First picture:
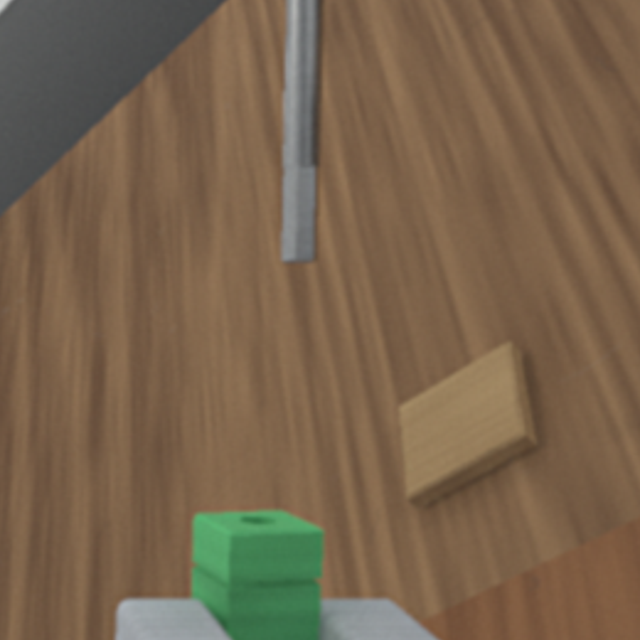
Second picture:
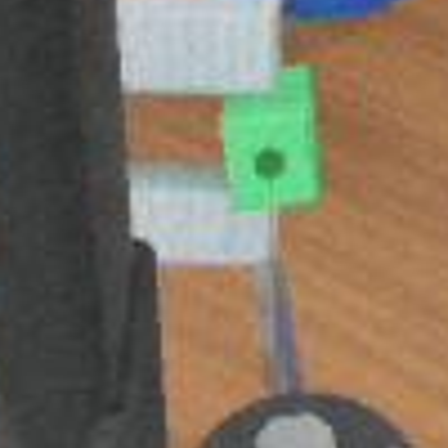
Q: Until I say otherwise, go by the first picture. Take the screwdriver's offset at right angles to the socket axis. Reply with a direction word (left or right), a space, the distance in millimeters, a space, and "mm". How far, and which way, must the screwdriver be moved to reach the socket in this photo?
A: left 3 mm

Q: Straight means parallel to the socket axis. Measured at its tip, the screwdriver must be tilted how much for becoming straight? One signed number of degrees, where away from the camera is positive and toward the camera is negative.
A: +4°

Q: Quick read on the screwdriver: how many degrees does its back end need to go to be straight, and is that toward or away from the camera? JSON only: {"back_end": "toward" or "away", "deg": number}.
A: {"back_end": "toward", "deg": 4}

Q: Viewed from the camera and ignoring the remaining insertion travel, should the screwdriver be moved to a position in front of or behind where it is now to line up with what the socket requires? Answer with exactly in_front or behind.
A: in_front

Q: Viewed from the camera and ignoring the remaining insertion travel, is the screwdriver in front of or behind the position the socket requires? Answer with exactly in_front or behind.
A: behind
